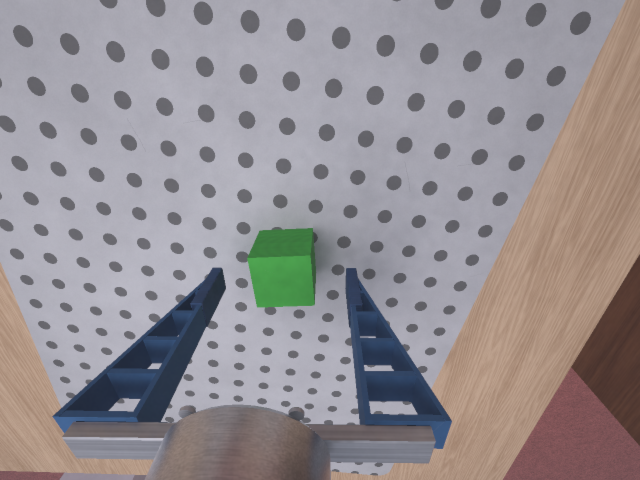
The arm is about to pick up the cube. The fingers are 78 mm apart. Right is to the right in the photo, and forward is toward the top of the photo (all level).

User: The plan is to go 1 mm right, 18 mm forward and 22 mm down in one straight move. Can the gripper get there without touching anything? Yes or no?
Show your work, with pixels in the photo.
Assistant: Path of the gripper's tip: (284, 278) to (288, 237)
Height above the table: 38 mm to 16 mm
Nothing is in the way.
Answer: Yes
